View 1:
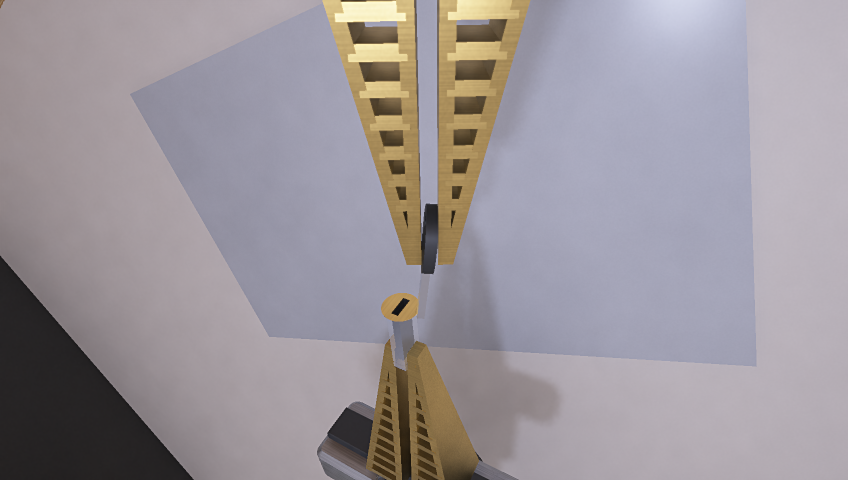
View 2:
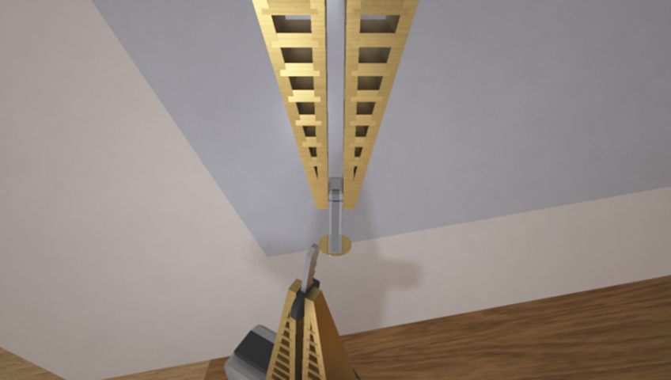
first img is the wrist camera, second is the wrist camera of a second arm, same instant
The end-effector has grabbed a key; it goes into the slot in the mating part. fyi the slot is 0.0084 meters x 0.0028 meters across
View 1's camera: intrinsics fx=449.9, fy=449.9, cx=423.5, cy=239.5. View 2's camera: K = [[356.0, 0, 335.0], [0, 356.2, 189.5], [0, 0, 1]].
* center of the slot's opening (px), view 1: (400, 306)
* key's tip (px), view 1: (420, 315)
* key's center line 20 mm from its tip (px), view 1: (425, 274)
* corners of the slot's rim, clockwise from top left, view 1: (403, 297), (410, 300), (397, 316), (390, 313)
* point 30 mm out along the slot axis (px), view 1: (392, 240)
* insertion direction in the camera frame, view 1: [0.06, 0.79, 0.61]
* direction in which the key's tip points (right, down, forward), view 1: [-0.08, 0.75, 0.65]
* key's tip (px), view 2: (314, 245)
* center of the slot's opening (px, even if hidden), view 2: (334, 244)
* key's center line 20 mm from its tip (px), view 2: (309, 278)
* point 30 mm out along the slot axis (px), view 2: (334, 292)
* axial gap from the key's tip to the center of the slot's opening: 0.4 mm
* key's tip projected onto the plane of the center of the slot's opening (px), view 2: (314, 245)
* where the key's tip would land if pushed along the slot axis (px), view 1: (420, 315)
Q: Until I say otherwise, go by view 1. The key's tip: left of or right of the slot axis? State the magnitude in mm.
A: right, 6.5 mm
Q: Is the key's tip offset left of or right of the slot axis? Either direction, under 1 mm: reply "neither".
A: right
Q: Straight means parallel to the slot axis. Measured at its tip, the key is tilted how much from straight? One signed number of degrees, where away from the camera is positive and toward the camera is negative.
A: +4°
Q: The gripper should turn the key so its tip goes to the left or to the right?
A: So the tip goes to the right.
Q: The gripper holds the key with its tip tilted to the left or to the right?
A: The tip is tilted to the left.
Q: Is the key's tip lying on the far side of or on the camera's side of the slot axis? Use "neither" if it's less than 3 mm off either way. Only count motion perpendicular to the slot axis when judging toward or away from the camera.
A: camera's side
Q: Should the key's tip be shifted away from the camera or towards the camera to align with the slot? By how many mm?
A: away, 5.4 mm
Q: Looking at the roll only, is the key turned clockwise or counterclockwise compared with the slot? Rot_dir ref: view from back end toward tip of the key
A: counterclockwise
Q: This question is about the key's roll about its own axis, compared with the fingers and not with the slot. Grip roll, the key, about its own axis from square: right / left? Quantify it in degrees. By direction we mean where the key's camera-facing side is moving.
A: 0 degrees
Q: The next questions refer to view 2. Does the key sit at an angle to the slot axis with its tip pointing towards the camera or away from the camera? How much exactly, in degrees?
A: towards, 1 degree
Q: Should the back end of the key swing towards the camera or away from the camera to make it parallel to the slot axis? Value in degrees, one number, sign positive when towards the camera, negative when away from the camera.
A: 1
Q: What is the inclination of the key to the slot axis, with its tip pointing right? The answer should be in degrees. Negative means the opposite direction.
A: 8
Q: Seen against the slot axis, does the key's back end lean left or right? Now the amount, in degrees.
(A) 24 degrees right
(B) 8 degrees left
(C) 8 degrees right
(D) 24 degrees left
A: B
